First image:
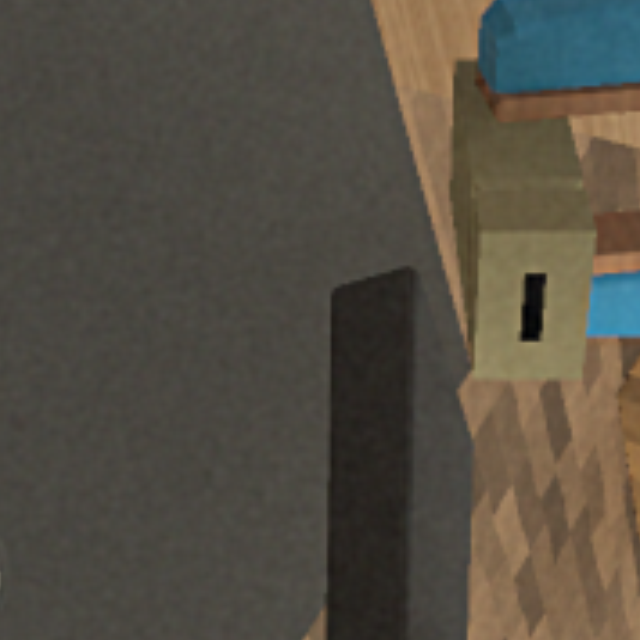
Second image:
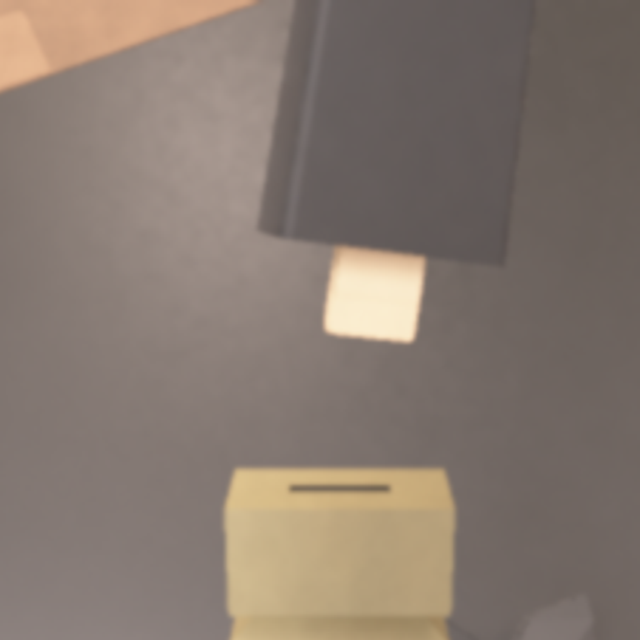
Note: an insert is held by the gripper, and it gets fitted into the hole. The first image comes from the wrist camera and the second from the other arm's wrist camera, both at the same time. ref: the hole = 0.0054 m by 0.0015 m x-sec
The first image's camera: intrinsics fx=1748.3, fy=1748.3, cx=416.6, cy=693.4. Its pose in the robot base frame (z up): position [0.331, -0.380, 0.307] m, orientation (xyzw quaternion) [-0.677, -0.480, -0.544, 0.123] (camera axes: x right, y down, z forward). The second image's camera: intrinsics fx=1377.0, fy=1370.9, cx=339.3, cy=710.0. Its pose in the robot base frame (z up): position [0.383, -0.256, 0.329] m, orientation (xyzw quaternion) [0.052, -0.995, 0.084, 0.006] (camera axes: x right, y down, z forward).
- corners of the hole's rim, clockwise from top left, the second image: [289, 484], [389, 484], [390, 492], [288, 492]
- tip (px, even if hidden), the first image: [405, 340]
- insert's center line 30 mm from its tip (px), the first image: [399, 589]
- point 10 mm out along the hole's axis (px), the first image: [547, 390]
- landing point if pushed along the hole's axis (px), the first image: [400, 288]
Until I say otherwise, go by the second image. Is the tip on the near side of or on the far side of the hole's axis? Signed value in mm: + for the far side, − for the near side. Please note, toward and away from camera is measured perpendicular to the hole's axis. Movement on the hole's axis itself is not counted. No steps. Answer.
9.1
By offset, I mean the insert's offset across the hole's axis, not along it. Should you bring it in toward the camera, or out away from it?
In toward the camera
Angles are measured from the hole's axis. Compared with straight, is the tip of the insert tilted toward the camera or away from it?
The tip is tilted 3.3° toward the camera.
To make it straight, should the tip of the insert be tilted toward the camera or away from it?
The tip should be tilted 3.3° away from the camera.
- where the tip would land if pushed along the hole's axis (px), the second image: [367, 447]
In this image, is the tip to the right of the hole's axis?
yes
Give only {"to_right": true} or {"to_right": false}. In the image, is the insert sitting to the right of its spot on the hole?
{"to_right": true}
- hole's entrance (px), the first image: [532, 308]
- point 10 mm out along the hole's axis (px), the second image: [339, 294]
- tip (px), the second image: [368, 335]
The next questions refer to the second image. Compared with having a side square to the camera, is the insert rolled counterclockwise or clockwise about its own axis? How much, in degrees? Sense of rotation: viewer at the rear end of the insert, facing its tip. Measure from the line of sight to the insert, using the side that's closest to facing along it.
counterclockwise, 20.1°
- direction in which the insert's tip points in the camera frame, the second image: [-0.14, 0.92, 0.36]
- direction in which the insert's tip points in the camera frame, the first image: [0.00, -0.59, 0.81]
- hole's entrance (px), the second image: [339, 488]
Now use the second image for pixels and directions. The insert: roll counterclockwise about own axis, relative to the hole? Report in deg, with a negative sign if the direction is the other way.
17.9
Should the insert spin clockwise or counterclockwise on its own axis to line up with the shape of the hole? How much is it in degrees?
clockwise, 17.9°
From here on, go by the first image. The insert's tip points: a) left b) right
b
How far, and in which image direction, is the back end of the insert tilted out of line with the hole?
2.0° to the left
